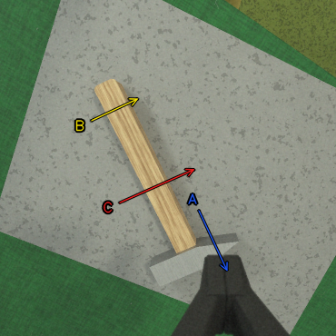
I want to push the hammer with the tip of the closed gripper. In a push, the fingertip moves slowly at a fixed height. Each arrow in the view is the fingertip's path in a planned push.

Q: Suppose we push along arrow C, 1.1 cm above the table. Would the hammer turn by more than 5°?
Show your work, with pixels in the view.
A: The push goes from [119, 202] to [193, 169].
In the view, it goes mostly right.
The center of mass is at [184, 248].
The push's line passes above the center of mass.
Pushing right, above the center of mass, turns it clockwise.
Answer: Yes
